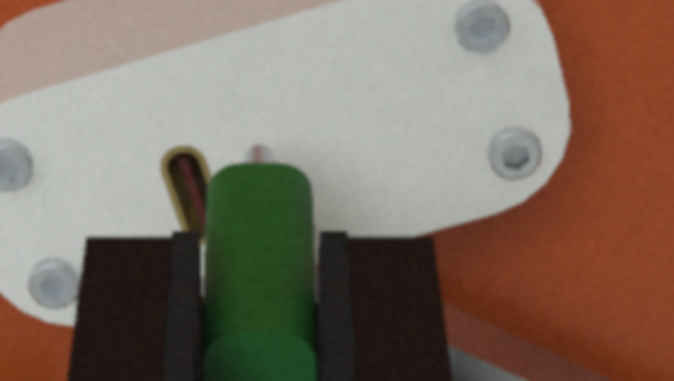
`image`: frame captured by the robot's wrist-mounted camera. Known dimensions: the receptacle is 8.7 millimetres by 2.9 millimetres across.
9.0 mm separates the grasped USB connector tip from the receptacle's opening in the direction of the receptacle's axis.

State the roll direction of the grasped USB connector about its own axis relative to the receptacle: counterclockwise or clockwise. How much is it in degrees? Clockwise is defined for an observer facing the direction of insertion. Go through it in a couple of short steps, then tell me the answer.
Across its tip, its midline runs from (244, 187) to (274, 187)
Matched to the receptacle, that would run from (245, 190) to (274, 183)
So it's rolled about 17° clockwise
So: 17° clockwise
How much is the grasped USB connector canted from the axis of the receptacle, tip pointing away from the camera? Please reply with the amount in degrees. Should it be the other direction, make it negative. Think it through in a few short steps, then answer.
If it were straight, the grasped USB connector would be seen about 26° from end-on
It's seen about 30° from end-on
Its rear end leans 30 - 26 = 4° away from the camera, so its tip points towards the camera
So: -4
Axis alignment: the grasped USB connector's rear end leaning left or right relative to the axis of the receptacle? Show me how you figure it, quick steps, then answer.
Tip at (259, 187)
20 mm back along its center line: (259, 320)
If it were straight, that would be at (267, 305)
The difference has a component of 7.8 px left
At about 13.43 px/mm, that's 7.8 / 13.43 = 0.6 mm
Its rear end leans asin(0.6 / 20) = 2° that way, so its tip points right
So: Left
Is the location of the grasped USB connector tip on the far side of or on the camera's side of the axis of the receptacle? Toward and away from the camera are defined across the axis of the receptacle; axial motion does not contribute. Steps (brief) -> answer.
Tip at (259, 187), receptacle at (194, 195)
Gap along the axis ≈ 9.0 mm
Pushed straight in, it lands at (256, 141)
Its miss has a component of 52.6 px towards the camera
Scale that way ≈ 10.47 px/mm
Offset = 52.6 / 10.47 = 5.0 mm
So: Camera's side
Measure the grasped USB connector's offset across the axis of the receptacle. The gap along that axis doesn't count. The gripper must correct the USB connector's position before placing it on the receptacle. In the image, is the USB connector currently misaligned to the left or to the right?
To the right
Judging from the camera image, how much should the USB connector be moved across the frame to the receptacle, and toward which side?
5.6 mm toward the left
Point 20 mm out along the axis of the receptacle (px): (194, 308)
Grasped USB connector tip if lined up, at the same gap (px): (194, 243)
